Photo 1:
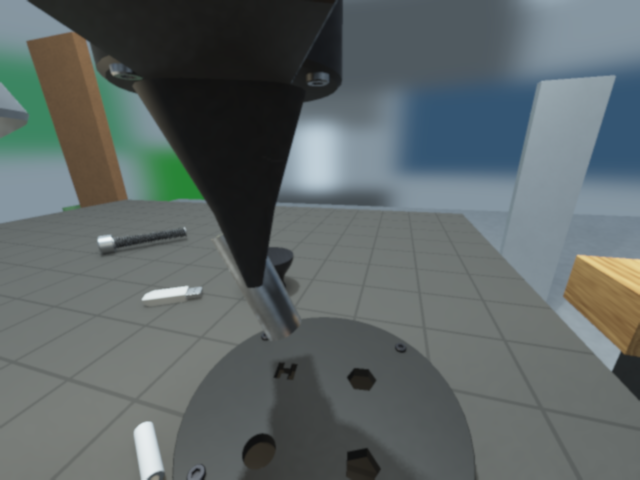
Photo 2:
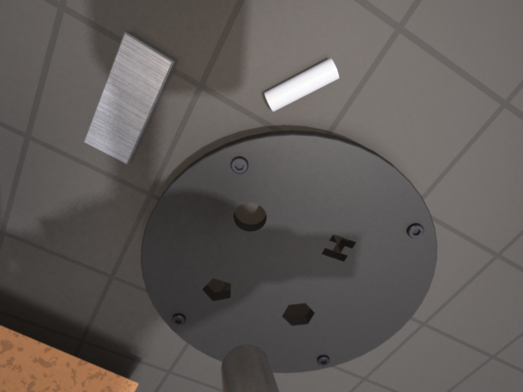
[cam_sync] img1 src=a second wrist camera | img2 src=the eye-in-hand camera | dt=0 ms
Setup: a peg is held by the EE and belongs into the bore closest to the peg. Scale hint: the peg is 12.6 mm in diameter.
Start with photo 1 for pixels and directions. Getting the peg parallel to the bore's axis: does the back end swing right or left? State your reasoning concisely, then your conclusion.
Tip at (284, 327)
10 mm back along its center line: (271, 303)
If it were straight, that would be at (282, 302)
The difference has a component of 11.2 px left
At about 3.11 px/mm, that's 11.2 / 3.11 = 3.6 mm
Its back end leans asin(3.6 / 10) = 21° that way, so its tip points right
So: Right
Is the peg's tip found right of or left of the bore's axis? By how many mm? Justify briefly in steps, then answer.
Tip at (284, 327), bore at (259, 450)
Gap along the axis ≈ 54.8 mm
Pushed straight in, it lands at (293, 439)
Its miss has a component of 35.8 px right
Scale that way ≈ 2.62 px/mm
Offset = 35.8 / 2.62 = 13.7 mm
So: 13.7 mm right
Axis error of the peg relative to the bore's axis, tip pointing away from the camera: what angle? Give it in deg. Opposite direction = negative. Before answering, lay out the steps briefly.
If it were straight, the peg would be seen about 53° from end-on
It's seen about 65° from end-on
Its back end leans 65 - 53 = 12° away from the camera, so its tip points towards the camera
So: -12
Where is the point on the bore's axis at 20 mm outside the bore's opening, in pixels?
(253, 413)
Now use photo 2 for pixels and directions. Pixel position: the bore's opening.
(250, 217)
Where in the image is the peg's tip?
(245, 367)
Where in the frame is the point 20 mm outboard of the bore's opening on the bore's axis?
(247, 246)
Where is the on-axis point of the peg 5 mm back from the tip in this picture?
(247, 379)
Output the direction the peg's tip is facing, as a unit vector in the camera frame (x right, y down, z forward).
[-0.18, -0.06, 0.98]
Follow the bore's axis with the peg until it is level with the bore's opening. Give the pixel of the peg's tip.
(252, 246)
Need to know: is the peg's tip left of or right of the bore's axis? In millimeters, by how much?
1.6 mm right
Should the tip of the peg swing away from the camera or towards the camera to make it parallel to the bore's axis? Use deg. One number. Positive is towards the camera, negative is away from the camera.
23
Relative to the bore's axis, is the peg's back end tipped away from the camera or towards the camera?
Towards
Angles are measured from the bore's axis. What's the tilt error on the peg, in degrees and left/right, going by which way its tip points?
9° left
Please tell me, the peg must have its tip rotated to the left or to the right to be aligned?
To the right.
